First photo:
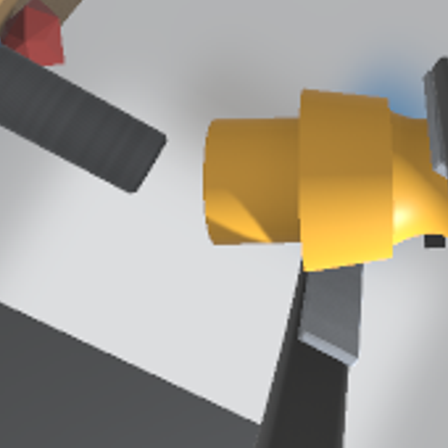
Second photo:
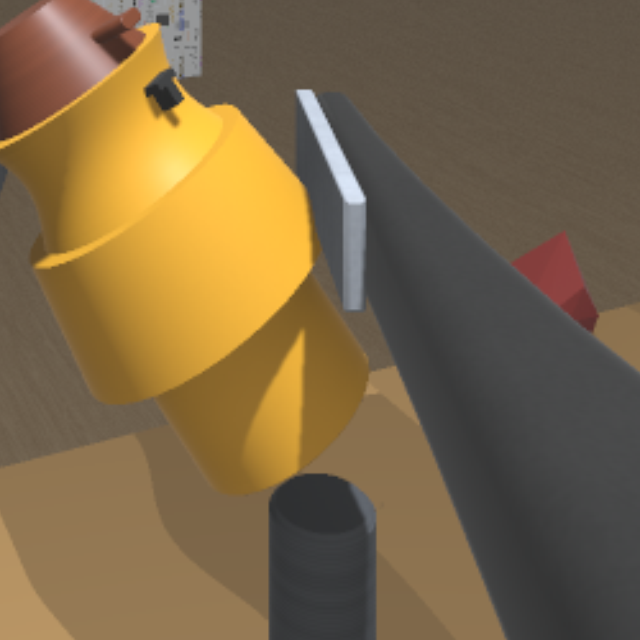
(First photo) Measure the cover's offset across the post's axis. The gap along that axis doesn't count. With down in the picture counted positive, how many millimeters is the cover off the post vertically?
-3 mm
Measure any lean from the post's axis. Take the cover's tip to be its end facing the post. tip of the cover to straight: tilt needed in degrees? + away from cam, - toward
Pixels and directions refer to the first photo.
-17°
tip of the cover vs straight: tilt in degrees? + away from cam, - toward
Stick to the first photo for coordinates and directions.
+17°
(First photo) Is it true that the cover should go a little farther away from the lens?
Yes
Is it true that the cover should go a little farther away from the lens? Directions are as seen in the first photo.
Yes
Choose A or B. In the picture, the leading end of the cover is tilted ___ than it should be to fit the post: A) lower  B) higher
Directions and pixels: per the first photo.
A
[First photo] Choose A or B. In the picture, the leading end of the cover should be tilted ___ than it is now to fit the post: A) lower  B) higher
B
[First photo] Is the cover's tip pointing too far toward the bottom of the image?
Yes
